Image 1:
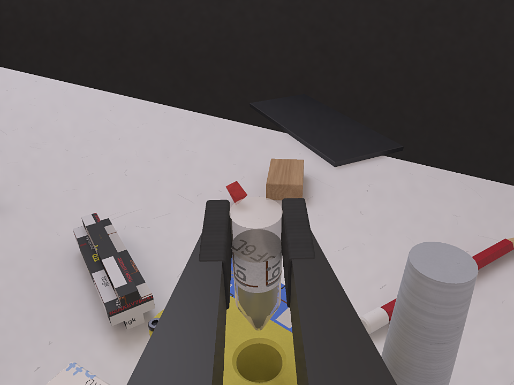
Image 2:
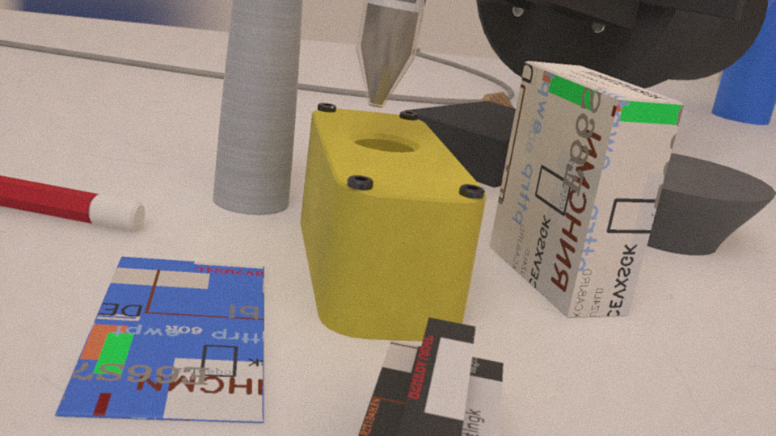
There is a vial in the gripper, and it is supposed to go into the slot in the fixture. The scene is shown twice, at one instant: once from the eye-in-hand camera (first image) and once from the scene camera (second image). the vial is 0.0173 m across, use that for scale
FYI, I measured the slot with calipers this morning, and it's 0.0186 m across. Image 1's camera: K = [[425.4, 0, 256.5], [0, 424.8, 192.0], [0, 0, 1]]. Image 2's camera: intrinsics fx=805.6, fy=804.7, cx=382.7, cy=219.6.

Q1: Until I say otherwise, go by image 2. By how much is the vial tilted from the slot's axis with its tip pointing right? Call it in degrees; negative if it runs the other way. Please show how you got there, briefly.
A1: Tip at [375, 106]
20 mm back along its center line: [388, 37]
If it were straight, that would be at [384, 37]
The difference has a component of 3.1 px right
At about 3.52 px/mm, that's 3.1 / 3.52 = 0.9 mm
Its top leans asin(0.9 / 20) = 3° that way, so its tip points left
So: -3
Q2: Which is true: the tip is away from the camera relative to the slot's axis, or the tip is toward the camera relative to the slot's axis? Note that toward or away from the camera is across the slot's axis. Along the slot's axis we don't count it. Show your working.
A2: Image 2: tip at [375, 106], slot at [384, 142]
Image 1: tip at [258, 326], slot at [259, 359]
Let g be the gap along the axis, d the offset away from image 2's camera, and s the offset to the right in image 2
s ≈ -4.2 mm
In image 2 it looks 10.0 mm out along the axis: 0.97 g + 0.24 d = 10.0
In image 1 it looks 12.4 mm out along the axis: 0.62 g - 0.61 d - 0.5 s = 12.4
Solving: g = 11.6 mm, d = -5.1 mm
So: Toward
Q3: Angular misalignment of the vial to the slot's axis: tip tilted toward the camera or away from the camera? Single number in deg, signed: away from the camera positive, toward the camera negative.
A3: -3
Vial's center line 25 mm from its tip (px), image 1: [257, 281]
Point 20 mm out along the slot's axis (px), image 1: [258, 324]
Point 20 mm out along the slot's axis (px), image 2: [394, 76]
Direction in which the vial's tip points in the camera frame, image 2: [-0.18, 0.94, 0.29]
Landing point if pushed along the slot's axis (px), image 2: [370, 144]
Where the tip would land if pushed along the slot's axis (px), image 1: [259, 345]
